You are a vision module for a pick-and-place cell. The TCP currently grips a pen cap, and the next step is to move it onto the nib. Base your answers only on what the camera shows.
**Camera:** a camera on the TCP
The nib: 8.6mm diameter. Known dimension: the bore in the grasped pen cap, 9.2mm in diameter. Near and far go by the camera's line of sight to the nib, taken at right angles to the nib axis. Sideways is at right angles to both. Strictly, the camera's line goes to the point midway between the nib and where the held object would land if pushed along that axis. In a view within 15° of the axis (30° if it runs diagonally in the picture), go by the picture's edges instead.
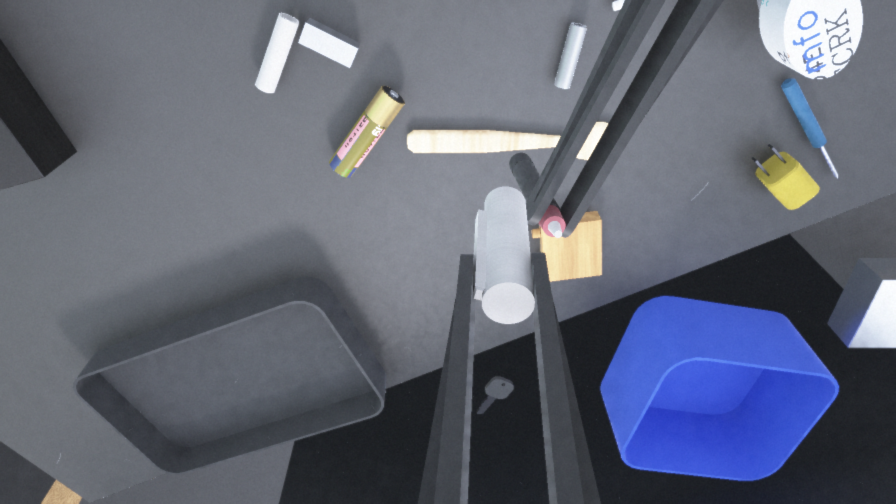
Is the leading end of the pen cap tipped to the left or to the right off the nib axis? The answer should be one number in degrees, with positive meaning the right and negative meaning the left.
9
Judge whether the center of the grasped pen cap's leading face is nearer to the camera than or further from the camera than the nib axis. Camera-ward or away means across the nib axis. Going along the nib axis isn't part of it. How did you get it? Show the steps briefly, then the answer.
Leading end at (504, 204), nib at (558, 234)
Gap along the axis ≈ 12.3 mm
Pushed straight on, it lands at (499, 190)
Its miss has a component of 64.7 px nearer to the camera
Scale that way ≈ 2.79 px/mm
Offset = 64.7 / 2.79 = 23.2 mm
So: Nearer
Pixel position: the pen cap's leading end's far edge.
(513, 220)
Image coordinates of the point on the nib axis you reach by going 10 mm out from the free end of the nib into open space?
(565, 247)
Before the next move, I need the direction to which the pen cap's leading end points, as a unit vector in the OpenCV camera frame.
[0.07, -0.55, 0.83]
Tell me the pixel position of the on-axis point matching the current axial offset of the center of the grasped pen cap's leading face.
(566, 250)
